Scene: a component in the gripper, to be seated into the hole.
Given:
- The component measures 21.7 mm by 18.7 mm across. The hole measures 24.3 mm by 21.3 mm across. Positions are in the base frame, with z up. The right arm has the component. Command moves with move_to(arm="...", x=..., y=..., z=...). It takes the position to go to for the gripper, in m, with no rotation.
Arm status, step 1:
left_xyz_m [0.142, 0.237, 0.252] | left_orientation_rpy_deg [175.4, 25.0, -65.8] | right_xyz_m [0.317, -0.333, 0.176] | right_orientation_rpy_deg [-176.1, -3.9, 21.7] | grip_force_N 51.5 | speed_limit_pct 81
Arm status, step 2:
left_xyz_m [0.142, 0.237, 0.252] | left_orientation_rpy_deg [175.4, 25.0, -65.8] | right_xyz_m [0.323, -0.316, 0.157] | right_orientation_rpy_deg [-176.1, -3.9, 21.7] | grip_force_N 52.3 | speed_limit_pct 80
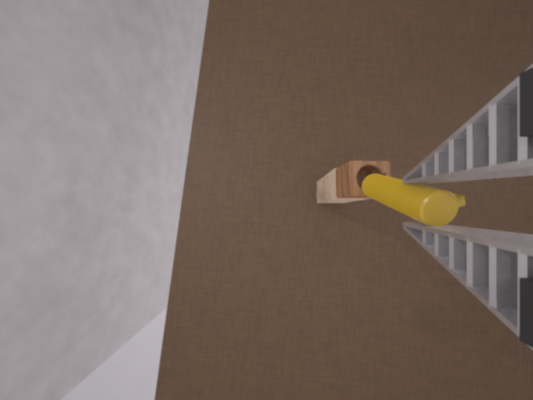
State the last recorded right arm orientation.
[-176.1, -3.9, 21.7]
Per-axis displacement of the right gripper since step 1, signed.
[0.006, 0.017, -0.019]
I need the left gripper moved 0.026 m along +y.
move_to(arm="left", x=0.142, y=0.263, z=0.252)
